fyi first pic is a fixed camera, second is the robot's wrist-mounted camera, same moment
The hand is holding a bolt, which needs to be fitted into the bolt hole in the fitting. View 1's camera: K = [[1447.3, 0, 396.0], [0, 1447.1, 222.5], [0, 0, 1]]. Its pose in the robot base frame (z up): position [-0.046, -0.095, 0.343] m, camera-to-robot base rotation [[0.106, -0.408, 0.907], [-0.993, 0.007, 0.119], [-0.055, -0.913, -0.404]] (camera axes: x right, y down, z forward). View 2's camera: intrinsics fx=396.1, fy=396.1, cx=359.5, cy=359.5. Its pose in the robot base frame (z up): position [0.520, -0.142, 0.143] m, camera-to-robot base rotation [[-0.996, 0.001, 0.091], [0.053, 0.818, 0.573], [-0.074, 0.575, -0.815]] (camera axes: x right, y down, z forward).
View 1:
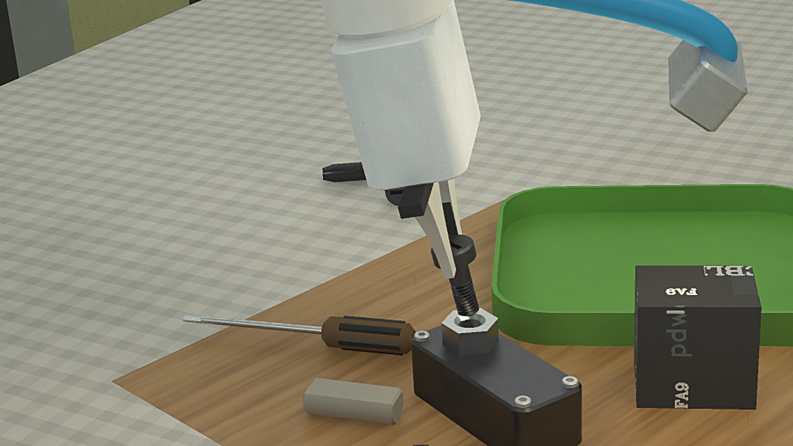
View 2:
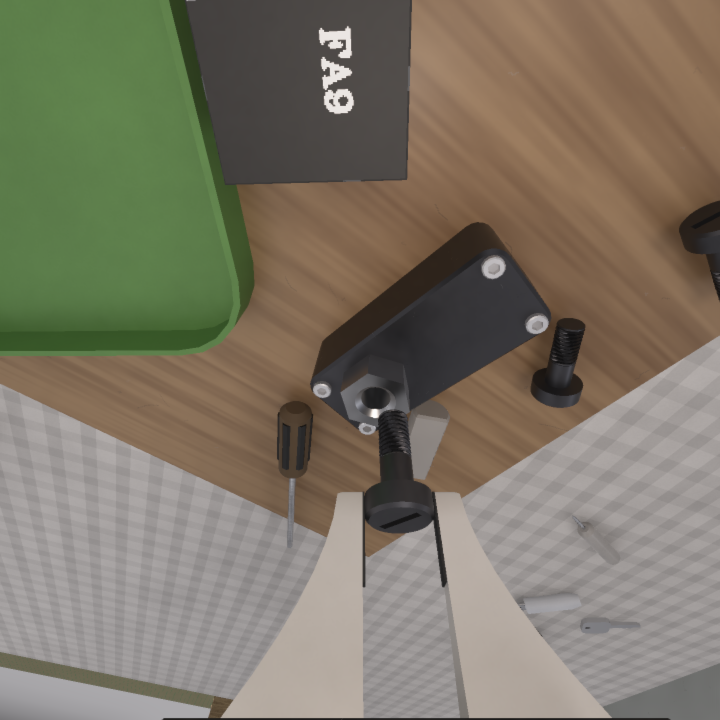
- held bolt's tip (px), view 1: (468, 311)
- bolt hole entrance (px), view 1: (469, 320)
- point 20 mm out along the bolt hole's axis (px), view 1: (468, 280)
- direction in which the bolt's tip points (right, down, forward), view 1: [0.24, 0.87, 0.43]
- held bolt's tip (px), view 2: (392, 417)
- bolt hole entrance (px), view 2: (375, 402)
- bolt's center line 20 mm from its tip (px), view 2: (396, 472)
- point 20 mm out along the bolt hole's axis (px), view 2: (372, 445)
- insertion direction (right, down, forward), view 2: [0.07, -0.58, 0.81]
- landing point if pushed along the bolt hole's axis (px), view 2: (392, 402)
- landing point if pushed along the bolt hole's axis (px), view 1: (469, 326)
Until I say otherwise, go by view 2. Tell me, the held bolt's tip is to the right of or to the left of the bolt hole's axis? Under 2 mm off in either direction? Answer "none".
right
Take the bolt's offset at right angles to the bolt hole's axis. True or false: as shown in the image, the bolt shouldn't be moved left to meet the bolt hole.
False
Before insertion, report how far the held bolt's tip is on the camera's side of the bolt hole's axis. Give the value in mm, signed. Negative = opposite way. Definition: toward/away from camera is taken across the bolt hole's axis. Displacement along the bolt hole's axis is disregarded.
0.4
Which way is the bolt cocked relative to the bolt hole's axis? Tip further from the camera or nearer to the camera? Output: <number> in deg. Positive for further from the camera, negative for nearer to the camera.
-10
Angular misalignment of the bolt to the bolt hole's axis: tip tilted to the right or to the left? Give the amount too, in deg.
4 degrees left
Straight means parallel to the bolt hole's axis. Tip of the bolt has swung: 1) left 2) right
1
